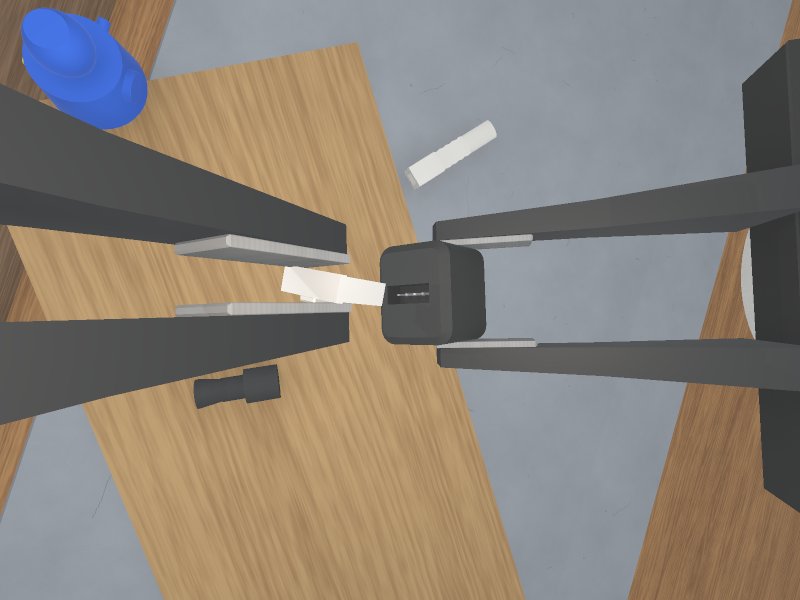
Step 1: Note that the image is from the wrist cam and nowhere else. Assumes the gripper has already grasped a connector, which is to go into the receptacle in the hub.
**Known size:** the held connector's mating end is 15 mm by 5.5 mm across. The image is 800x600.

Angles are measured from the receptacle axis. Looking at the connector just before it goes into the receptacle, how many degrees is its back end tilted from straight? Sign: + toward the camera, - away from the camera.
+3°

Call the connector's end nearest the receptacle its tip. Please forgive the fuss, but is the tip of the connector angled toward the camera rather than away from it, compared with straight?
No

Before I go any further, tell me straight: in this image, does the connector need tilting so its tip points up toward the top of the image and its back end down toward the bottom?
Yes

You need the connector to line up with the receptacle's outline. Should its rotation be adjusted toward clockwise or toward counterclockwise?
It should be adjusted toward counterclockwise.

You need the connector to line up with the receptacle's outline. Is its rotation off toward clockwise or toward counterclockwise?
It's off toward clockwise.

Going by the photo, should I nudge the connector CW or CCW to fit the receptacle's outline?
Nudge it 12° CCW.

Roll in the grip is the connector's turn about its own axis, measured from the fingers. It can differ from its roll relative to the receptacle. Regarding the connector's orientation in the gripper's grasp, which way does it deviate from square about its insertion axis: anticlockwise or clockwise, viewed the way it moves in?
Clockwise

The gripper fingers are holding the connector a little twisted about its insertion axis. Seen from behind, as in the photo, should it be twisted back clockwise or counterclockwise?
Counterclockwise

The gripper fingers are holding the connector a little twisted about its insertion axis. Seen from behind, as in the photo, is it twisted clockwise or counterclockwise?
Clockwise

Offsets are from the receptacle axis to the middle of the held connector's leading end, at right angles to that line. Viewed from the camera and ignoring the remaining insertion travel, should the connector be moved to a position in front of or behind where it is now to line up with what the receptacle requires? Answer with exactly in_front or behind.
behind

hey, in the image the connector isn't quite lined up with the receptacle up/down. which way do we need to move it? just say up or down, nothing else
down

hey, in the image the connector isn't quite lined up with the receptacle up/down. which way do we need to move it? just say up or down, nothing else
down
